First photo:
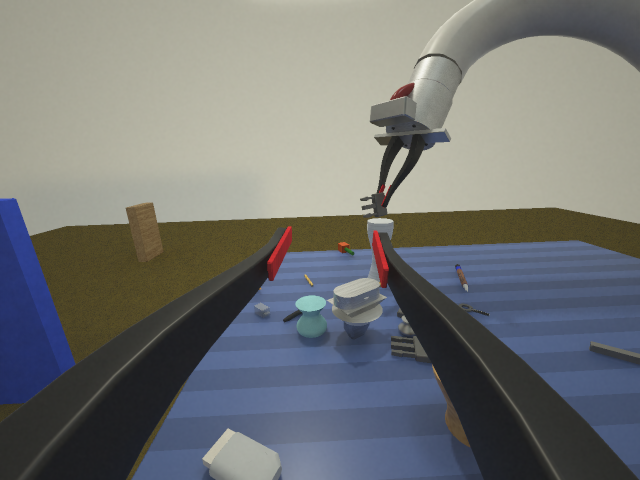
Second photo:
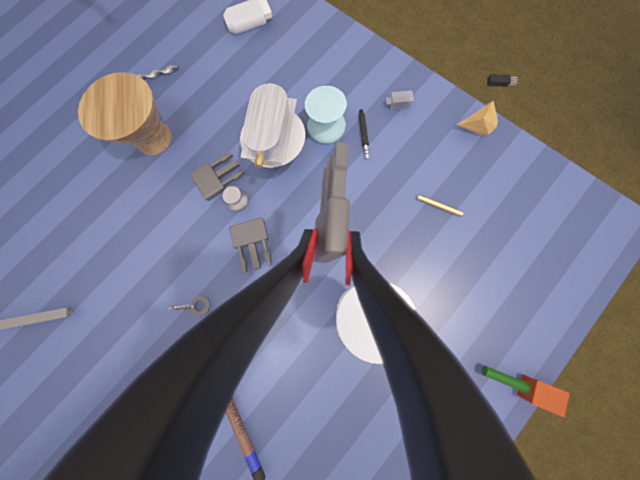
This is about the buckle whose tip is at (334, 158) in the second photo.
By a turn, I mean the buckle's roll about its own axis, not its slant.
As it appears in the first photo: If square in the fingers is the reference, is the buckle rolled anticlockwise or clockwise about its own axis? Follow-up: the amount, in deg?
14 deg anticlockwise
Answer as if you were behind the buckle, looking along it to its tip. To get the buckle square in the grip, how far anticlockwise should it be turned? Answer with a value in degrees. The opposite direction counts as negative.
14
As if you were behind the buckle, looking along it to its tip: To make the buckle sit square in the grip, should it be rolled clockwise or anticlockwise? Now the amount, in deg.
14 deg anticlockwise
